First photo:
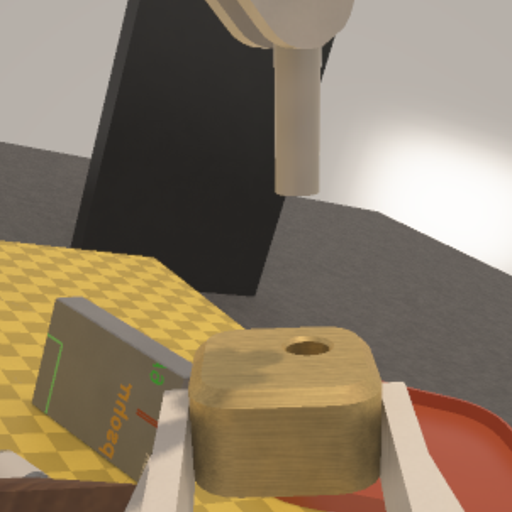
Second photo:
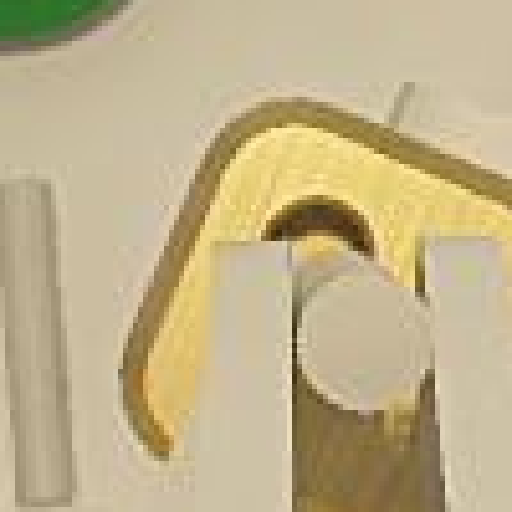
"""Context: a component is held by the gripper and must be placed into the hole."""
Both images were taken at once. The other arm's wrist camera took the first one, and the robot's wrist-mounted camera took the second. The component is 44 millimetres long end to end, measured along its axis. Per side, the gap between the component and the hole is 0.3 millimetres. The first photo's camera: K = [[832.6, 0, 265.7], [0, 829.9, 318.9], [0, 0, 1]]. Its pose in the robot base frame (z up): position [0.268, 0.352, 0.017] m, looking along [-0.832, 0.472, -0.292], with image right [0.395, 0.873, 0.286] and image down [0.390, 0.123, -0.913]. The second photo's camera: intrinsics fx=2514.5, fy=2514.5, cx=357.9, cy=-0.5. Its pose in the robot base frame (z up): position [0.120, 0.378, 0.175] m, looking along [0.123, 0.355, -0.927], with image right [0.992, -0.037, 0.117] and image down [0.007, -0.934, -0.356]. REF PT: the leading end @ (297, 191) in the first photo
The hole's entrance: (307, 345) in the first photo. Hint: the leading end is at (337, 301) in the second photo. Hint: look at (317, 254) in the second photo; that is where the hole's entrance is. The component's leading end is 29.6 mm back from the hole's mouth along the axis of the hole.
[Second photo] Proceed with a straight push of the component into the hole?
No. Move the component 1.3 mm left and 2.1 mm up in the image. Then push it straight in.
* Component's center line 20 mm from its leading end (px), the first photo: (297, 72)
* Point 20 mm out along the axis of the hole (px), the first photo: (305, 242)
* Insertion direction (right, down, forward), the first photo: [0.03, 0.94, 0.34]
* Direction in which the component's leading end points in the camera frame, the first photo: [0.01, 0.94, 0.35]
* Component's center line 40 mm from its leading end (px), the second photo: (362, 337)
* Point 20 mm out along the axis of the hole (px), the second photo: (319, 266)
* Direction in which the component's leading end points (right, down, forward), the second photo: [-0.04, 0.07, 1.00]
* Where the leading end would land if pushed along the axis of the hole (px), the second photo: (332, 278)
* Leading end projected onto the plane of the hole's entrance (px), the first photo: (300, 349)
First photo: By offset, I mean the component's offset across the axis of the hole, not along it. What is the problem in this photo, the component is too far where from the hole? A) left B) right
A
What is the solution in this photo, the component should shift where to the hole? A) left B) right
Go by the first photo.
B
